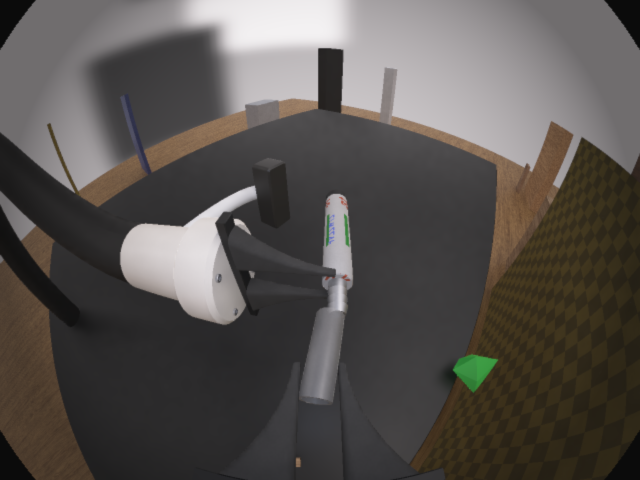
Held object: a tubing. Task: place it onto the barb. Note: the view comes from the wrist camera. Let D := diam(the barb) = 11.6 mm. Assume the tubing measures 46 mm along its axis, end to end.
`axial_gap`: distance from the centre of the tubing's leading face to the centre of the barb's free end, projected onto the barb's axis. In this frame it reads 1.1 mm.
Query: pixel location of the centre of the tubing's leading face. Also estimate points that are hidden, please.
x=330, y=315
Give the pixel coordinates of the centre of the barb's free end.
x=337, y=314
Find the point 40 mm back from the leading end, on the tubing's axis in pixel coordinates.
x=317, y=388
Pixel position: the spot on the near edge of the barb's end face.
x=337, y=310
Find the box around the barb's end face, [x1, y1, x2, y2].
[329, 310, 346, 319]
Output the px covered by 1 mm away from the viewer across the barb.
0.9
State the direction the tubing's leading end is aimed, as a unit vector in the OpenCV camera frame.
[0.16, -0.60, 0.78]
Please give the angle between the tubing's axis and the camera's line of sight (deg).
56.4°
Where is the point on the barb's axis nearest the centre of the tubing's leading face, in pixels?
x=337, y=316
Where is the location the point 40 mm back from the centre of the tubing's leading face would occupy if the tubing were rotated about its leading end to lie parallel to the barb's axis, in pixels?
x=328, y=390
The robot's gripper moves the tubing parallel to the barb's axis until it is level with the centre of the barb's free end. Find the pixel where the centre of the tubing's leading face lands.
x=330, y=313
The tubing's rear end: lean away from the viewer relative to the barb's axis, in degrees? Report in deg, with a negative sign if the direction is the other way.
-3.7
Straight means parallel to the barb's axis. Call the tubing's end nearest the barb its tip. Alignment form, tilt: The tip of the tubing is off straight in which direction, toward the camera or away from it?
The tip is off straight by 3.7° away from the camera.
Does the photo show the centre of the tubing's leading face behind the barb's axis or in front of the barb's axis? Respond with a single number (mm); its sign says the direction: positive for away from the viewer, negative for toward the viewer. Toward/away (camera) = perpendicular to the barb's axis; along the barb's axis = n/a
-1
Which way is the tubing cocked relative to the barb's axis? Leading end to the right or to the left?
Right
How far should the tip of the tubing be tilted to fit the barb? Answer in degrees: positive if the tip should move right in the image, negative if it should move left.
-6.6°
